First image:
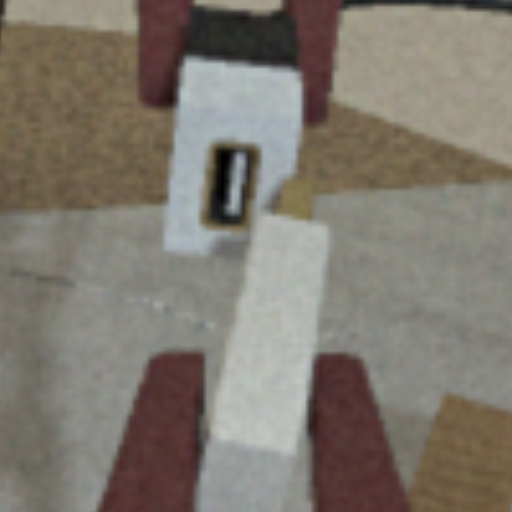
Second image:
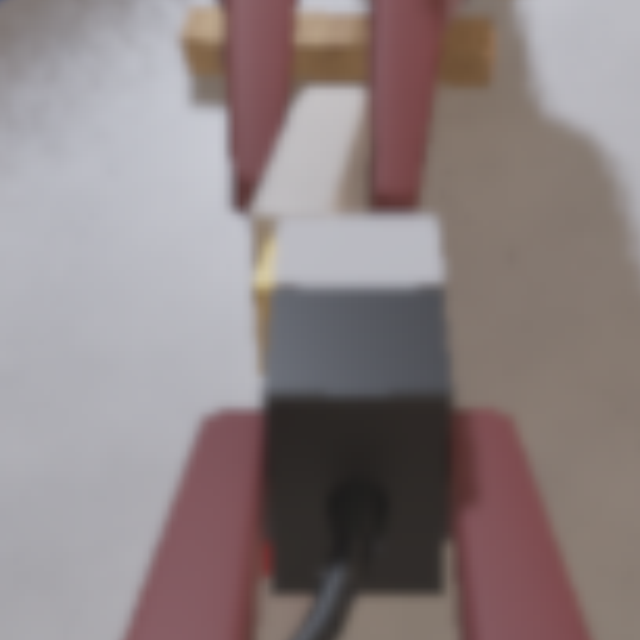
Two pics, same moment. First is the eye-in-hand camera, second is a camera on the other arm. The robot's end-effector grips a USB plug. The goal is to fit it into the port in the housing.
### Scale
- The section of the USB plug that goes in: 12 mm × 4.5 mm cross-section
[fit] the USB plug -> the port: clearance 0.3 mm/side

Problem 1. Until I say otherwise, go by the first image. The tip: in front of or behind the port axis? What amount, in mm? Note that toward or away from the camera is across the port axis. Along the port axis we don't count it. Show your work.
The first image: tip at (293, 213), port at (230, 187)
The second image: tip at (274, 333), port at (357, 314)
Let g be the gap along the axis, d the offset away from the first image's camera, and s the offset to the right in the first image
s ≈ 8.5 mm
In the first image it looks 3.2 mm out along the axis: 0.56 g + 0.83 d - 0.04 s = 3.2
In the second image it looks -2.1 mm out along the axis: 0.54 g - 0.83 d + 0.1 s = -2.1
Solving: g = 0.5 mm, d = 3.9 mm
Final answer: Behind, 3.9 mm
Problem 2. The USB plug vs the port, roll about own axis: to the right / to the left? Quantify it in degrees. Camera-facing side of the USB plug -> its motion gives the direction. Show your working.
Across its tip, its midline runs from (276, 210) to (309, 217)
Matched to the port, that would run from (276, 210) to (309, 216)
So it's rolled about 2° to the right
Final answer: Right, 2 deg
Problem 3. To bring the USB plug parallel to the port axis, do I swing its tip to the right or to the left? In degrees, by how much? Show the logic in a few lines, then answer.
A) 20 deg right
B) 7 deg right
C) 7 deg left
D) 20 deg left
Tip at (293, 213)
50 mm back along its center line: (240, 490)
If it were straight, that would be at (301, 493)
The difference has a component of 60.8 px to the left
At about 9.81 px/mm, that's 60.8 / 9.81 = 6.2 mm
Its tail end leans asin(6.2 / 50) = 7° that way, so its tip points to the right
Final answer: C
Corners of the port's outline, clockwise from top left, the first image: (216, 146), (254, 150), (243, 226), (206, 222)
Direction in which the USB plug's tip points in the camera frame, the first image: [0.13, -0.49, 0.86]
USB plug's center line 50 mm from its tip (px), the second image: (337, 140)
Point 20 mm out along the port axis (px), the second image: (357, 223)
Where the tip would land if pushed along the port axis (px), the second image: (274, 336)
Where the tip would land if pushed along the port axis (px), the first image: (293, 211)
